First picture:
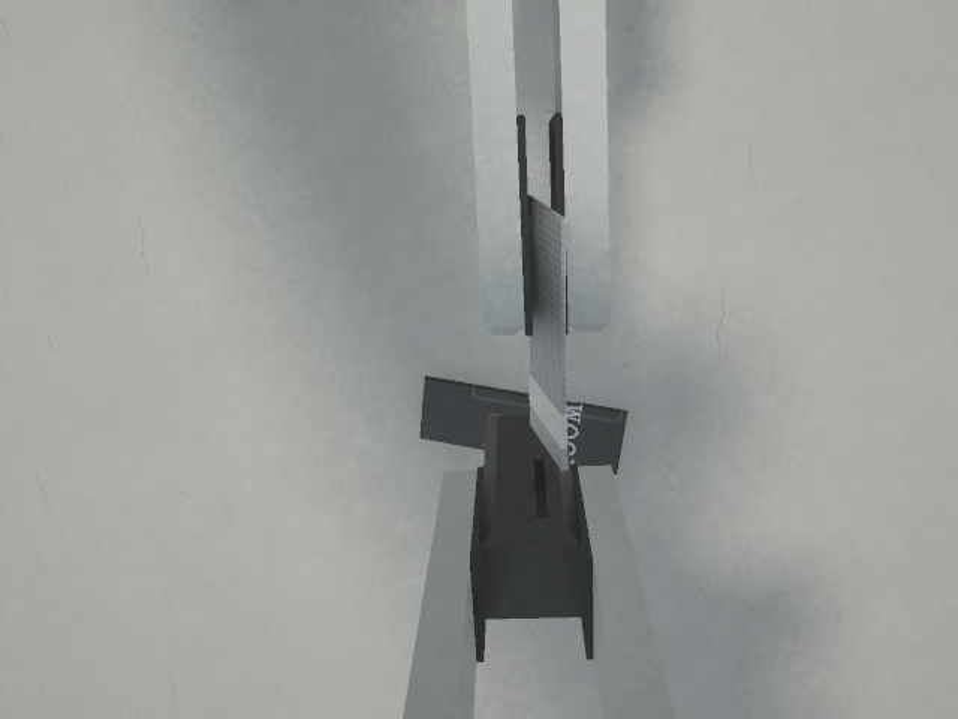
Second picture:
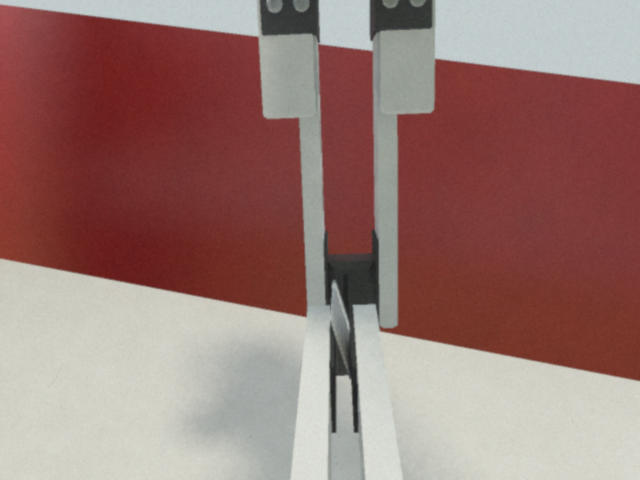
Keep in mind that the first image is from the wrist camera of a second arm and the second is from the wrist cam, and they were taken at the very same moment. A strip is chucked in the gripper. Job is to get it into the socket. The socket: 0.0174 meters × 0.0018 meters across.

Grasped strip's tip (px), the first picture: (547, 446)
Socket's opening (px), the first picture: (540, 485)
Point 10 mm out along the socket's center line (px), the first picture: (538, 436)
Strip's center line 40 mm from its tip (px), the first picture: (544, 210)
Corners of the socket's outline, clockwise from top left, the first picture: (533, 459), (543, 458), (548, 515), (536, 516)
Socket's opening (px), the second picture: (346, 300)
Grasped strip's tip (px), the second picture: (341, 303)
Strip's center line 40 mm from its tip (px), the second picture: (341, 348)
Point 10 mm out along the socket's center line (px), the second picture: (346, 308)
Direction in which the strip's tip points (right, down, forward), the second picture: [0.04, -0.17, 0.98]
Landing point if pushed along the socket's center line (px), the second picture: (341, 297)
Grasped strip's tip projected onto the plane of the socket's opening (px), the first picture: (549, 489)
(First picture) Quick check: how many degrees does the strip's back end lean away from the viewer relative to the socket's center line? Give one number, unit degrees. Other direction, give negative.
+2
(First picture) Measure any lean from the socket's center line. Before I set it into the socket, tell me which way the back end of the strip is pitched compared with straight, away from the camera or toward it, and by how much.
Away from the camera by 2°
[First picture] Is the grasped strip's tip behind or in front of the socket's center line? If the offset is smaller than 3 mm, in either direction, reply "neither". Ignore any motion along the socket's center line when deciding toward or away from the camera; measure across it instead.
neither
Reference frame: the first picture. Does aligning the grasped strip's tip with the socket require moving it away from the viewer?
Yes
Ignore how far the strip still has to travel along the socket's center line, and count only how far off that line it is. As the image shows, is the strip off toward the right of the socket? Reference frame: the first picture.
Yes
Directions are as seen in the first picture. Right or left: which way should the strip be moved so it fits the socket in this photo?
left
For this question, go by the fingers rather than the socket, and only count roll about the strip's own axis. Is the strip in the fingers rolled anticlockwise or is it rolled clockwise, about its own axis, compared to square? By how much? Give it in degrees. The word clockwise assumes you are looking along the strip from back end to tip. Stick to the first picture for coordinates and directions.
Anticlockwise, 16 deg
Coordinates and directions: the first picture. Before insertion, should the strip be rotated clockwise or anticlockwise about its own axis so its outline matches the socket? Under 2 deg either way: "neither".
Clockwise
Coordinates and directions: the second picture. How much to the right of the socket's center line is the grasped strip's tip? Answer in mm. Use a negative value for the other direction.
-1.5
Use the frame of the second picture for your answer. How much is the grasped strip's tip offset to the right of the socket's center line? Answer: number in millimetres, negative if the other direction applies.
-1.5
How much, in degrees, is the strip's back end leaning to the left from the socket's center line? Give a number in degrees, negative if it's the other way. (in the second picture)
+1
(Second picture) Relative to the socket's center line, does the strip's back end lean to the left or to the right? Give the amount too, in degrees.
Left, 1 deg
